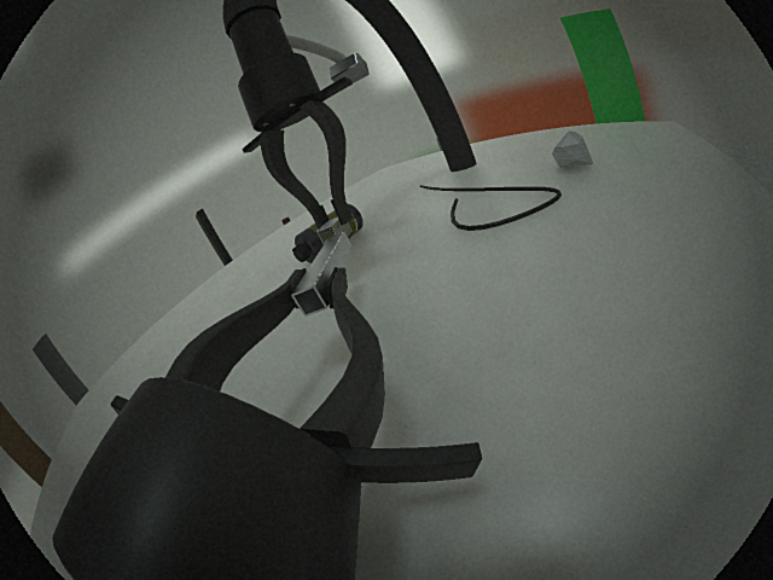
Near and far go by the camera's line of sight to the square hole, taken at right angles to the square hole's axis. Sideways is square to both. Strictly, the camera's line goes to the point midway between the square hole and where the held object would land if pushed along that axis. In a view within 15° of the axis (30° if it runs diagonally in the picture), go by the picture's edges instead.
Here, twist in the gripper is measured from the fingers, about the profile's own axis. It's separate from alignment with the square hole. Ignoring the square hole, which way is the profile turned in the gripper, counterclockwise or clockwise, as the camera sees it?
It's turned counterclockwise in the gripper.

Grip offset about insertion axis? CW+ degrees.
-21°

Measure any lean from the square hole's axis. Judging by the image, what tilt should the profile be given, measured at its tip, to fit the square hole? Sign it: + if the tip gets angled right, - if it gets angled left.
5°

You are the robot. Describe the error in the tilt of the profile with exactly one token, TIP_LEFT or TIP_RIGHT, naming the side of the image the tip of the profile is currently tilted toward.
TIP_LEFT

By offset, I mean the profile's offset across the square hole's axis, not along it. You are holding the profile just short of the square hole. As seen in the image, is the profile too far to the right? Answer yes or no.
Yes

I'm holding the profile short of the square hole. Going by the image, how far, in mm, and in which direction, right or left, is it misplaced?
10.1 mm, right

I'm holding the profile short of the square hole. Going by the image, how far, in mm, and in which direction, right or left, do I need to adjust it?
10.1 mm, left

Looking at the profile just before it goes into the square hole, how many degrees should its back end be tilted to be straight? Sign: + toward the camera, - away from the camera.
-16°
